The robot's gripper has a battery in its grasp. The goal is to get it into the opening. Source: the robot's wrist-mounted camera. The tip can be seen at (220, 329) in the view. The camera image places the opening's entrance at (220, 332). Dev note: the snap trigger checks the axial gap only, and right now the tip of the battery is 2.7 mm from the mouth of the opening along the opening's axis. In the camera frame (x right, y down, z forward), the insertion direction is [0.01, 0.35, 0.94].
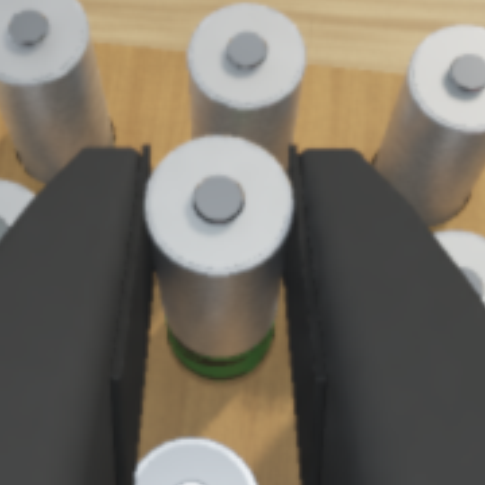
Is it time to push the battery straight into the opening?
Yes. It's lined up and straight, so guide it straight in.
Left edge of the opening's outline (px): (166, 332)
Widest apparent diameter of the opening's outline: 108 px
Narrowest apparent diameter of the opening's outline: 105 px
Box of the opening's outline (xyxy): [166, 280, 274, 386]
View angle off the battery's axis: 13.8°
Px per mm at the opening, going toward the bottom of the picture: 7.0
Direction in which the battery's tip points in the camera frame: [0.02, 0.35, 0.94]
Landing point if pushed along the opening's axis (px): (220, 334)
